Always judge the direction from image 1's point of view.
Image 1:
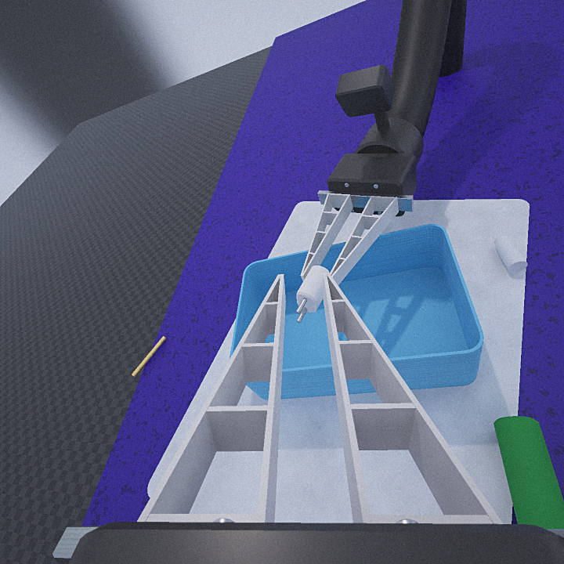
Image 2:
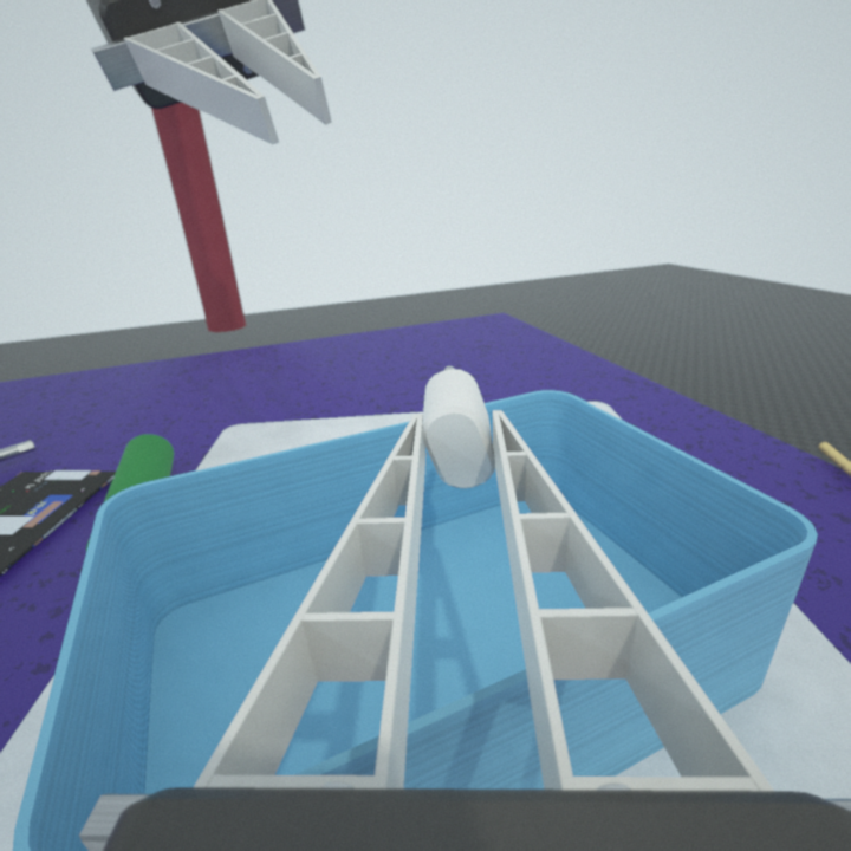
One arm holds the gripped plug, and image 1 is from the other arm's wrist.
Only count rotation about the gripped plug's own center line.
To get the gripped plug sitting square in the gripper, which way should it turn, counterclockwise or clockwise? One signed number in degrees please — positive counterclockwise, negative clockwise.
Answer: 17.2

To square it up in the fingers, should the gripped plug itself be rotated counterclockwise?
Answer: Yes
